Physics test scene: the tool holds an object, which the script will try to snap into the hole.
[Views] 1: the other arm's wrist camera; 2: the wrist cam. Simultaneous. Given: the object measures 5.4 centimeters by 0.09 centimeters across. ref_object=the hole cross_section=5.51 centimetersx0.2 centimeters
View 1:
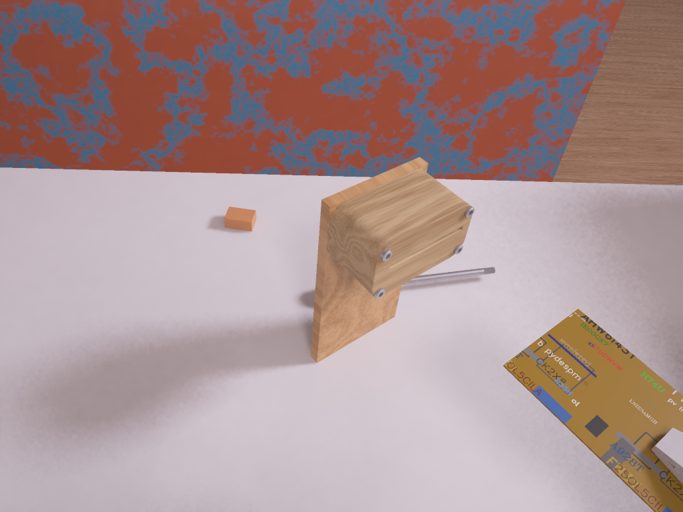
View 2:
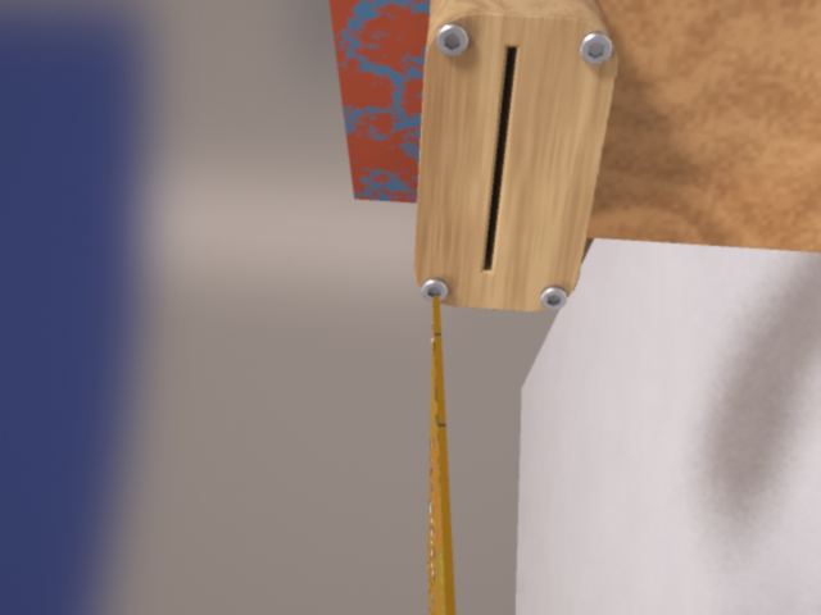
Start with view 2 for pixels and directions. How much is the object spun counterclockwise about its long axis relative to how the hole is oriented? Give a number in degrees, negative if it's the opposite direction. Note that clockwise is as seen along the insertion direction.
2
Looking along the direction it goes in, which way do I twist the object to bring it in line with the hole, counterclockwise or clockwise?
Twist it 2° clockwise.
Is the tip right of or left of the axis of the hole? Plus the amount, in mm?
12.2 mm left
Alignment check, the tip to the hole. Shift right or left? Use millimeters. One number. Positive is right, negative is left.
12.2
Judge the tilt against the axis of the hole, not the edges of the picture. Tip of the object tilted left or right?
Left
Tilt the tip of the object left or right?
Right
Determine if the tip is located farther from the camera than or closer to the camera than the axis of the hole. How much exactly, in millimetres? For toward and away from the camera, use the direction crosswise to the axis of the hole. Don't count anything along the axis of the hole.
6.2 mm farther
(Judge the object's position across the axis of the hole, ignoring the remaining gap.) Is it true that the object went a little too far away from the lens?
Yes
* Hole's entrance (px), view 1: (427, 246)
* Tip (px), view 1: (542, 336)
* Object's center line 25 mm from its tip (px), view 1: (585, 375)
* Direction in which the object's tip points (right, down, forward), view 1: [-0.61, -0.63, 0.48]
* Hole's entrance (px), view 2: (499, 169)
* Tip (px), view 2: (432, 439)
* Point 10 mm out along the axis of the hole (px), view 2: (500, 189)
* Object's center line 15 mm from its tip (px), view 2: (435, 514)
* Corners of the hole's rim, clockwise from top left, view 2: (507, 49), (517, 50), (491, 270), (483, 270)
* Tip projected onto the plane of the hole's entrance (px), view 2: (445, 194)
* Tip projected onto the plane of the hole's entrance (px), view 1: (421, 236)
